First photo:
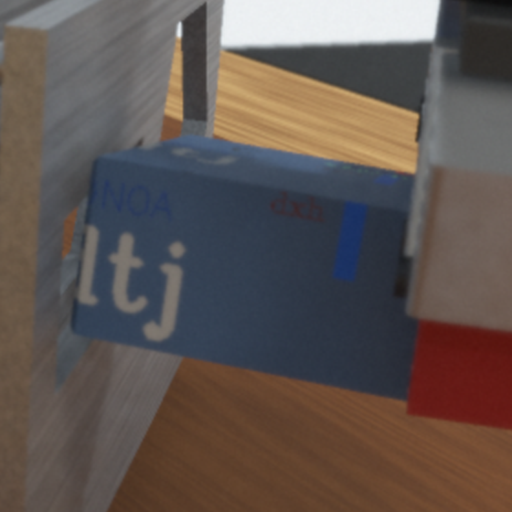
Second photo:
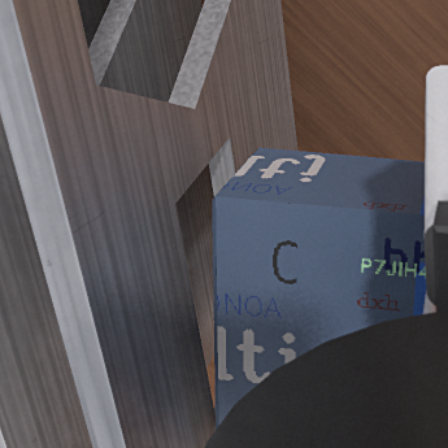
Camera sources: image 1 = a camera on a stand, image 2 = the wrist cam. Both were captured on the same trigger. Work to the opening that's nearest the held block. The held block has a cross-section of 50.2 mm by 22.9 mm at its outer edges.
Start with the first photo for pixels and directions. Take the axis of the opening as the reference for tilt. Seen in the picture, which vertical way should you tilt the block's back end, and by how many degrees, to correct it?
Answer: Up, 3.4°
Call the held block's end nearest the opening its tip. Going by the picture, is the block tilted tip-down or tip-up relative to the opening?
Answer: tip-up
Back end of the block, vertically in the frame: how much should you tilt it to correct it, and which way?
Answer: 3.4°, up
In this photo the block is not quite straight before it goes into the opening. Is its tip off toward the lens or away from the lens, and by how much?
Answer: Away from the lens, 4.0°
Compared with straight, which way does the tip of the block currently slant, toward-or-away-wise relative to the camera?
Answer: Away from the camera
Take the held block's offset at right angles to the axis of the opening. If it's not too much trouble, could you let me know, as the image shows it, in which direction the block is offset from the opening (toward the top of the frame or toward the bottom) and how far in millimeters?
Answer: Toward the top of the frame, 4.8 mm
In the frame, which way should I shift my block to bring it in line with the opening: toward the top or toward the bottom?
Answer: bottom
